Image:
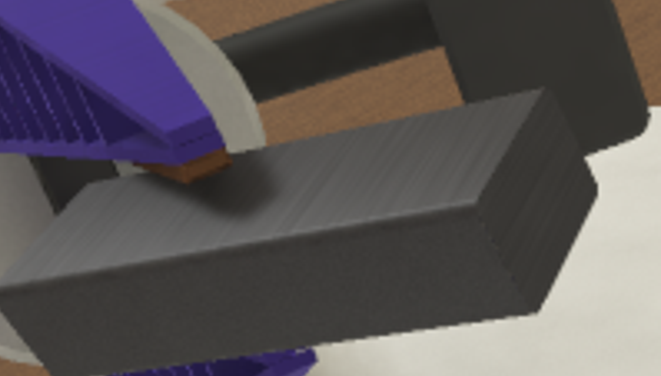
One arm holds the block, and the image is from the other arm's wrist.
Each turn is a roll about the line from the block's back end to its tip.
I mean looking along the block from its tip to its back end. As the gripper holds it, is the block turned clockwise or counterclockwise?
Counterclockwise

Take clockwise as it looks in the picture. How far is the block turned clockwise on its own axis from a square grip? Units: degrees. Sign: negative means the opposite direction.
-15
